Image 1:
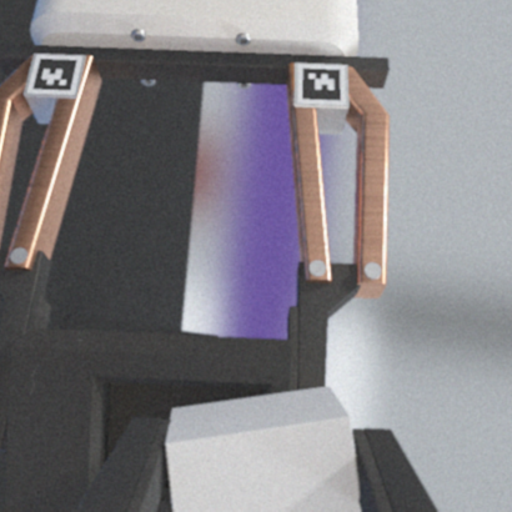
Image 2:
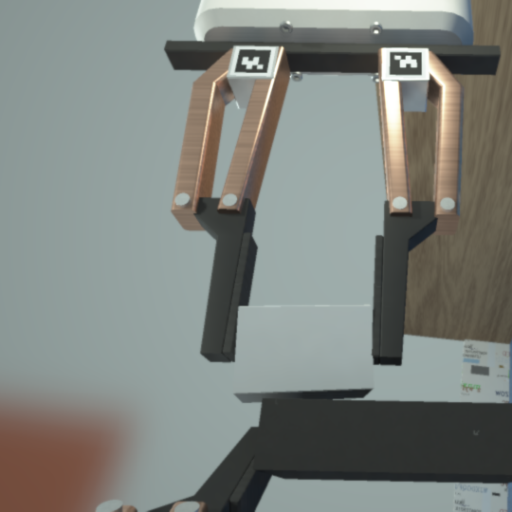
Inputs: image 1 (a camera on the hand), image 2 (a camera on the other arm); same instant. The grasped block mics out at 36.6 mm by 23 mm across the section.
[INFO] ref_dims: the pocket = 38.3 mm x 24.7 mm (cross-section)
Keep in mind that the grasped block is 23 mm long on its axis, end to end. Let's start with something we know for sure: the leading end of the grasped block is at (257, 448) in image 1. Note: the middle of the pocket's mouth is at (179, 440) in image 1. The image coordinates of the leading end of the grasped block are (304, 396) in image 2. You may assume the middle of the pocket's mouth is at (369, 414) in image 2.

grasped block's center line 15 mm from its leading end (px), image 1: (262, 474)
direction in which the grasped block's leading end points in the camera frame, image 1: [-0.06, 0.09, 0.99]
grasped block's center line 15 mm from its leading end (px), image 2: (305, 343)
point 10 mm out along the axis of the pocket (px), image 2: (371, 377)
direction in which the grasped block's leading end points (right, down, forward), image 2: [0.06, 0.92, -0.40]
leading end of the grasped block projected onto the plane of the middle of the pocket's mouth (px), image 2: (303, 412)
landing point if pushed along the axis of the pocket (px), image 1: (258, 440)
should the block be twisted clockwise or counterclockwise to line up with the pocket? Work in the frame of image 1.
clockwise
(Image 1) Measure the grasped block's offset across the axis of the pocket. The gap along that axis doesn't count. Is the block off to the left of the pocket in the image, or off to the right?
It's off to the right.
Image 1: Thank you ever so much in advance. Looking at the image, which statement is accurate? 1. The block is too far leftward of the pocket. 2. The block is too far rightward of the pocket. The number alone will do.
2
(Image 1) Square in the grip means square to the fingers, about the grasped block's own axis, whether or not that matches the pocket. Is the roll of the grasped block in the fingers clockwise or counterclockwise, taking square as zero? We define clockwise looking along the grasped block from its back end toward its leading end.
counterclockwise
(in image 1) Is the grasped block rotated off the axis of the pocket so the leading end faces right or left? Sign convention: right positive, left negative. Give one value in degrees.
-3.6
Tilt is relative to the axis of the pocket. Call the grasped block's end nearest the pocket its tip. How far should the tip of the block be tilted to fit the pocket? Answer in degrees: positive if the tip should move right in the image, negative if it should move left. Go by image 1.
+3.6°
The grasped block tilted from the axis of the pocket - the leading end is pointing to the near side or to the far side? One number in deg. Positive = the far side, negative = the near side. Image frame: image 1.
5.6
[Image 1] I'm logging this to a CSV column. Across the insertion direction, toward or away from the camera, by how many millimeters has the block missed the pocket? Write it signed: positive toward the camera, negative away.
3.2
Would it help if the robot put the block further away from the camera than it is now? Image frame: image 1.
Yes
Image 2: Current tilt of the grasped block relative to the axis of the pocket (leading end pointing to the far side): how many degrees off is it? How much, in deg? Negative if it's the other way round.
4.7
